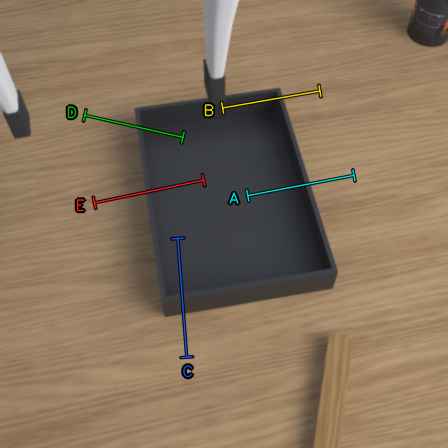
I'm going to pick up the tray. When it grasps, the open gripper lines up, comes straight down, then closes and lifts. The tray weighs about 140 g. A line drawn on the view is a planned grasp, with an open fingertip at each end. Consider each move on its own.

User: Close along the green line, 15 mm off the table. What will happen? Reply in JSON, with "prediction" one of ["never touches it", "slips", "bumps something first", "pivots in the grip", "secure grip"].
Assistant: {"prediction": "secure grip"}

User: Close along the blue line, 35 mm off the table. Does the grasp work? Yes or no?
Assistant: No

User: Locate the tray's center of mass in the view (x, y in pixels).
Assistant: (227, 196)
